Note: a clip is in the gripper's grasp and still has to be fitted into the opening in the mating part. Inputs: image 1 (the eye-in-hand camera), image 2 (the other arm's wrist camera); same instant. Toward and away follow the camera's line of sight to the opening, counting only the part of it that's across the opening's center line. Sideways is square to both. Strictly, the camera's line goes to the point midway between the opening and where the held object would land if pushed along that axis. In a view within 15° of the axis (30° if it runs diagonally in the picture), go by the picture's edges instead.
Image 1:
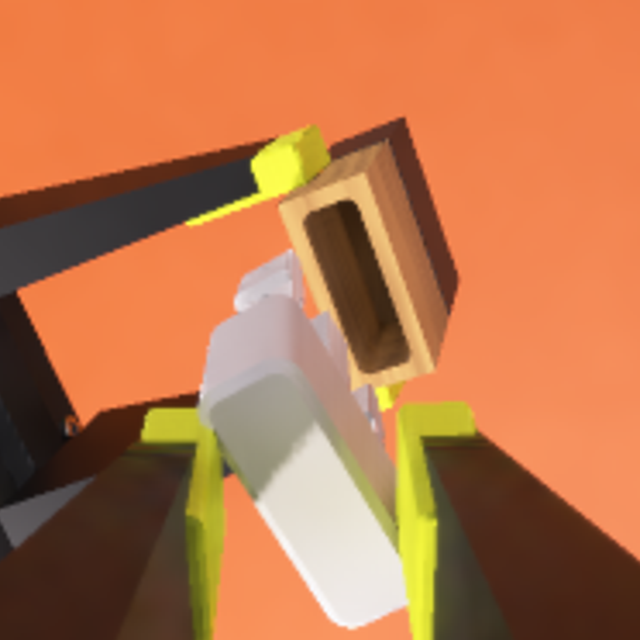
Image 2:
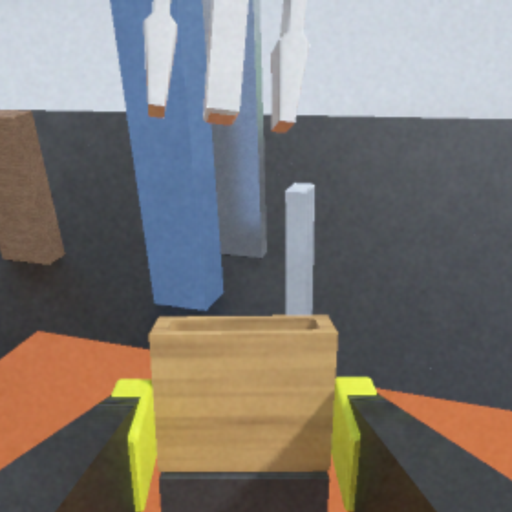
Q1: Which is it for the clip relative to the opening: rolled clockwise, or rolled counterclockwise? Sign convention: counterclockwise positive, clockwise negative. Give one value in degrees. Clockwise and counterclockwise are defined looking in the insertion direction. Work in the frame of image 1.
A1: 8
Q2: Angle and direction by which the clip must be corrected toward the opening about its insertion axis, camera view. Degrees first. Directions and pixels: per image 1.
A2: 8° clockwise
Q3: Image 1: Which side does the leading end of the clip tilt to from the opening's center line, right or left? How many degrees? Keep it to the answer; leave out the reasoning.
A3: left, 11°
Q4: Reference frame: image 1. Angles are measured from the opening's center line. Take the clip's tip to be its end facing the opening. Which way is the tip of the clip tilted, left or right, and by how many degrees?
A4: Left, 11 degrees
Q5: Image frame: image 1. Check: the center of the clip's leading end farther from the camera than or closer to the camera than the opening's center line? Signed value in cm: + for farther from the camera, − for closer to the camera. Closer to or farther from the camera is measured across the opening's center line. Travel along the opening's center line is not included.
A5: -0.23
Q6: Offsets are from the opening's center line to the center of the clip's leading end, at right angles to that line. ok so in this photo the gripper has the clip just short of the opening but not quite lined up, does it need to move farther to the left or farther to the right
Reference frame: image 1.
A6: farther to the right
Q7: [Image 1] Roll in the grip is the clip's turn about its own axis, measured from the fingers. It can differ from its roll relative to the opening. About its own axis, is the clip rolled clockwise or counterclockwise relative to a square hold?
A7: counterclockwise
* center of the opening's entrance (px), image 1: (357, 289)
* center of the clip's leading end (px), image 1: (311, 339)
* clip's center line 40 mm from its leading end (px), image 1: (316, 499)
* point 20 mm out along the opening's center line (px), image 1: (334, 335)
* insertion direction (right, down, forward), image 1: [0.21, -0.46, 0.86]
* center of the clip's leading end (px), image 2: (220, 119)
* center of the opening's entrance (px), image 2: (243, 324)
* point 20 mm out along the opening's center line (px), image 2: (242, 195)
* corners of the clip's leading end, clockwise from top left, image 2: (148, 103), (295, 122), (285, 133), (148, 116)
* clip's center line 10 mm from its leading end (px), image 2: (225, 43)
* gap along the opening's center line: 3.05 cm
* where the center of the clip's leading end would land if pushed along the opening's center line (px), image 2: (224, 324)
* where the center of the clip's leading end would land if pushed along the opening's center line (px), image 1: (351, 268)
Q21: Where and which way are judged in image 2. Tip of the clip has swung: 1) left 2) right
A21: 1
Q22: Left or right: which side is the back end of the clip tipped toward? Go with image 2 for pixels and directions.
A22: Right
